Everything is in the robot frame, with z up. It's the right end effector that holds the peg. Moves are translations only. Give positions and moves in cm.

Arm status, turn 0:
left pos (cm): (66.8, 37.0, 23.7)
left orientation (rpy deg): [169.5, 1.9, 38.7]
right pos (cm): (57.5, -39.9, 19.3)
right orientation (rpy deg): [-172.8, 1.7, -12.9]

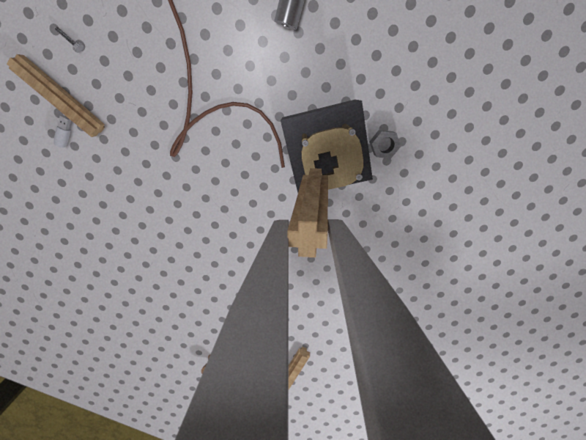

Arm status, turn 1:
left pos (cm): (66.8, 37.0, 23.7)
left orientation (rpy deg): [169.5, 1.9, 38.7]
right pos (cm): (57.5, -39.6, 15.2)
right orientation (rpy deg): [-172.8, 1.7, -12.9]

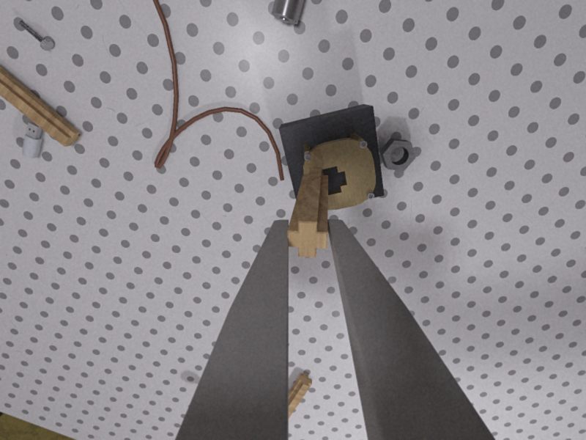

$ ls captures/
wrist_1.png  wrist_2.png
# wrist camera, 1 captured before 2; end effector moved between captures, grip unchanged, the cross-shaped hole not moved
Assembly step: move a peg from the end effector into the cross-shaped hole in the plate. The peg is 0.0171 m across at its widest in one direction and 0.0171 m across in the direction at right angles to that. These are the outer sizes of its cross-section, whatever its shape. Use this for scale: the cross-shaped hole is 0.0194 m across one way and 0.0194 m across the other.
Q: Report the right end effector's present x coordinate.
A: 57.5 cm
